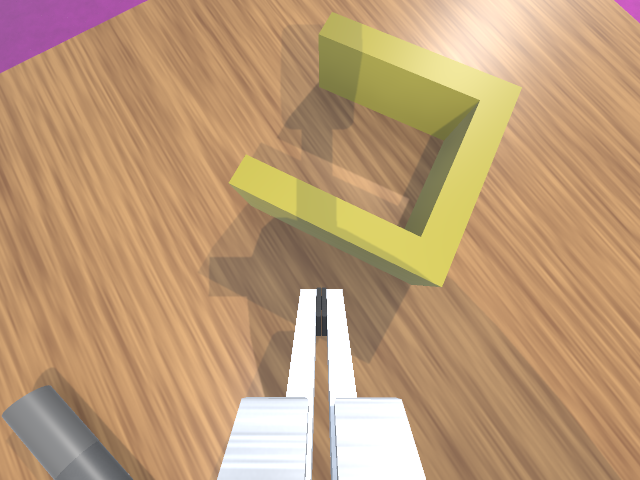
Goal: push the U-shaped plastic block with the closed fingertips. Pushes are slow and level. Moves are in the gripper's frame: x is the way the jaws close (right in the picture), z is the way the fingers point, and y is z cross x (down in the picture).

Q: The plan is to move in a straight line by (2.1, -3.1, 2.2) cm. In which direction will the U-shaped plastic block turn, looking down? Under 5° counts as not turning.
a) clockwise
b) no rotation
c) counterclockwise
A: b
